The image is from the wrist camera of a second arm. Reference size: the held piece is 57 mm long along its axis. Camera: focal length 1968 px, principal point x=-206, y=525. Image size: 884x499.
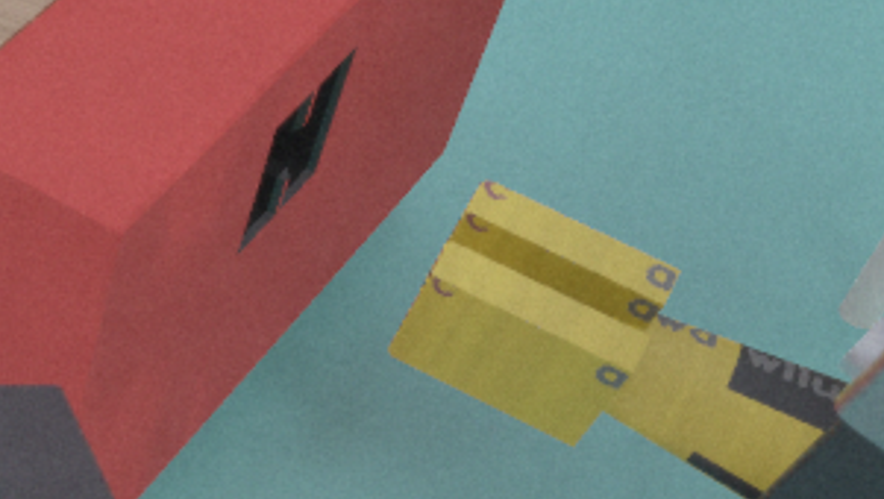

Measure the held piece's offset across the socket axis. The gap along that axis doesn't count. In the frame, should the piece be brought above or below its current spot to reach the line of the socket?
Above
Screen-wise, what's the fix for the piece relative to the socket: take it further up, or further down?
Take it further up on the screen.
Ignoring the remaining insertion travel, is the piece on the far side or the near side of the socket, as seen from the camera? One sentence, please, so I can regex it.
It is on the near side.
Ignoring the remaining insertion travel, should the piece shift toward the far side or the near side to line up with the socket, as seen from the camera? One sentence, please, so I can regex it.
It should shift toward the far side.
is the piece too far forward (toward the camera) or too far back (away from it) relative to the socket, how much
too far forward, 4 mm
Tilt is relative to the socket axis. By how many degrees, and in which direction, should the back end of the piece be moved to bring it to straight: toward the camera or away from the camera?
10°, toward the camera
